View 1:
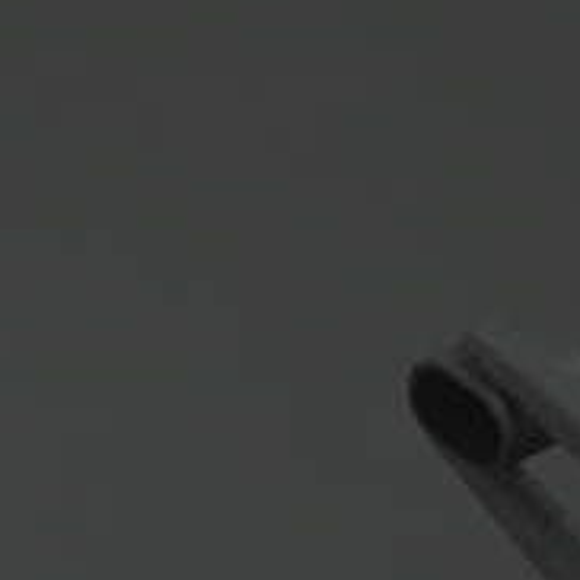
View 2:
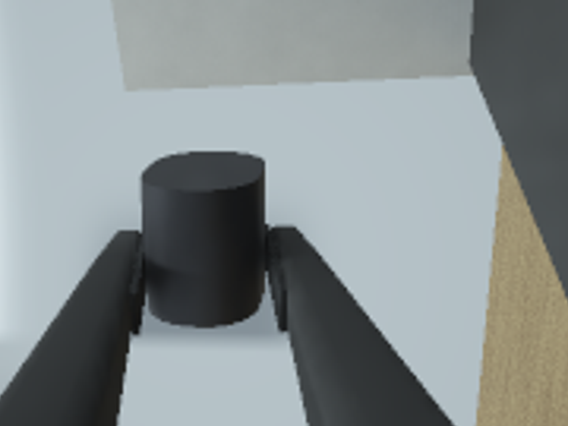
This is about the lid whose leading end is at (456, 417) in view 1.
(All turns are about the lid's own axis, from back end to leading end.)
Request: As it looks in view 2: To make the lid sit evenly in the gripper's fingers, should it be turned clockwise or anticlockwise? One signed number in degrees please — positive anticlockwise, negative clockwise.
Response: +11
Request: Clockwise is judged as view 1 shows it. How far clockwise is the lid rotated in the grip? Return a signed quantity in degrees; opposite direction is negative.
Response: -11
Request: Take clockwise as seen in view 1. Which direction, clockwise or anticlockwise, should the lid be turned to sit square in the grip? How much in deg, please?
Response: Clockwise, 11°
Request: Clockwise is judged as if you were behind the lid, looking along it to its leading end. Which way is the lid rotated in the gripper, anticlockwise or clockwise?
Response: Clockwise
